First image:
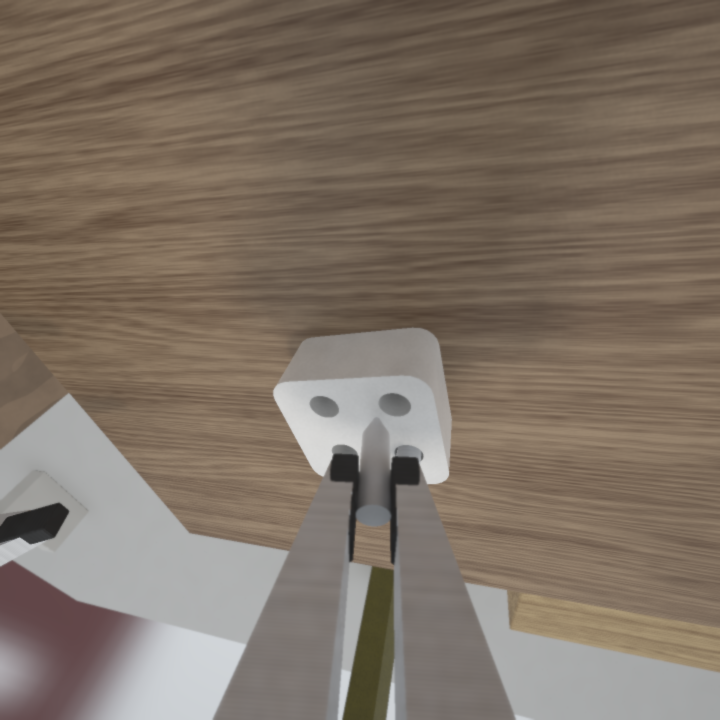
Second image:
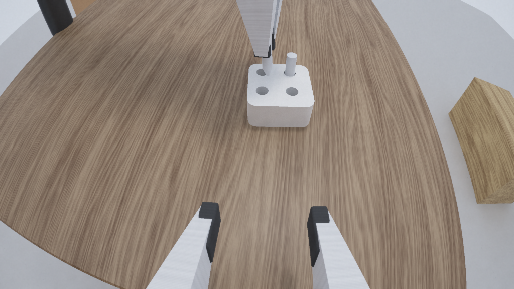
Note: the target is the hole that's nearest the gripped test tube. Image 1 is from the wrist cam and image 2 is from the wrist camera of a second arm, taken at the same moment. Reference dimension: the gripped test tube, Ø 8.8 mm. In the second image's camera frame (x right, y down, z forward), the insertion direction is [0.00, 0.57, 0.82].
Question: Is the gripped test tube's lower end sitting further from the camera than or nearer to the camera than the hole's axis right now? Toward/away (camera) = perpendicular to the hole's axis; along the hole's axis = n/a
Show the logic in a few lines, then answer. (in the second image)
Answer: The second image: tip at [267, 75], hole at [262, 72]
The first image: tip at [376, 419], hole at [394, 405]
Let g be the gap along the axis, d the offset away from the second image's camera, and s the offset to the right in the second image
s ≈ 5.2 mm
In the second image it looks -3.1 mm out along the axis: 0.78 g + 0.62 d - 0.01 s = -3.1
In the first image it looks -4.8 mm across the axis (right is positive): 0.95 d + 0.33 s = -4.8
Solving: g = 1.5 mm, d = -6.9 mm
So: Nearer

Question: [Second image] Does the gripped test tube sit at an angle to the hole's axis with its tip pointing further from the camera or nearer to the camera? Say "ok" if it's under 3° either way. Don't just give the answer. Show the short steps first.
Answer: If it were straight, the gripped test tube would be seen about 51° from end-on
It's seen about 62° from end-on
Its rear end leans 62 - 51 = 11° further from the camera, so its tip points nearer to the camera
So: Nearer

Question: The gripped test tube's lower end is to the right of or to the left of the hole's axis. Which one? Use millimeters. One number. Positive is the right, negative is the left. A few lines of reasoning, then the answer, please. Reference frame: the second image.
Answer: Tip at [267, 75], hole at [262, 72]
Gap along the axis ≈ 1.5 mm
Pushed straight in, it lands at [267, 77]
Its miss has a component of 5.8 px to the right
Scale that way ≈ 1.12 px/mm
Offset = 5.8 / 1.12 = 5.2 mm
So: 5.2
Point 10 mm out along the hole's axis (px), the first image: [389, 428]
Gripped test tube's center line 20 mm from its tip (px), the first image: [375, 466]
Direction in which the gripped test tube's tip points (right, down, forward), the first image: [0.05, -0.54, 0.84]
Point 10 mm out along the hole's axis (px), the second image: [262, 63]
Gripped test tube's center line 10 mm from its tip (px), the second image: [267, 65]
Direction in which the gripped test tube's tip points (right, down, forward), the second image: [0.07, 0.71, 0.70]
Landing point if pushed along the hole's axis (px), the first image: [377, 416]

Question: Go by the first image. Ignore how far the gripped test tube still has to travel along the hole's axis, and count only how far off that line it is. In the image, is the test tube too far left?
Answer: Yes
